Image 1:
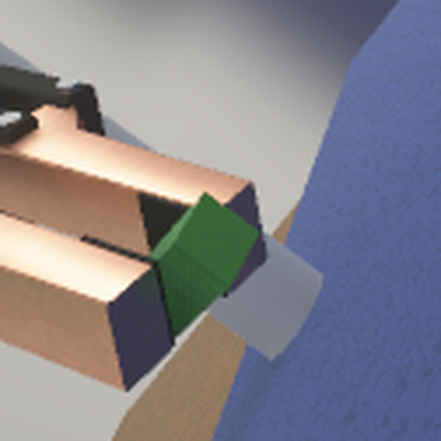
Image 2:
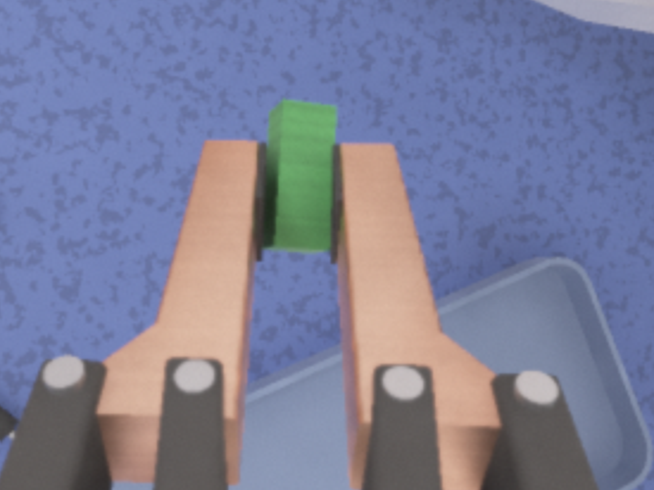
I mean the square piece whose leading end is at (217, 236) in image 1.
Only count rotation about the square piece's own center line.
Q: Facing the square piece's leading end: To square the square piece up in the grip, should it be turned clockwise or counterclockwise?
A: Clockwise

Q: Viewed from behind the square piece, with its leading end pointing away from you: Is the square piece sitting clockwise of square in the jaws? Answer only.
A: Yes

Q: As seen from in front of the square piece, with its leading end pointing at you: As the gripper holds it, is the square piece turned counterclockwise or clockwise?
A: Counterclockwise

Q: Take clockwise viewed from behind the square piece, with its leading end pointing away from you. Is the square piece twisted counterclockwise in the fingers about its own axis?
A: No
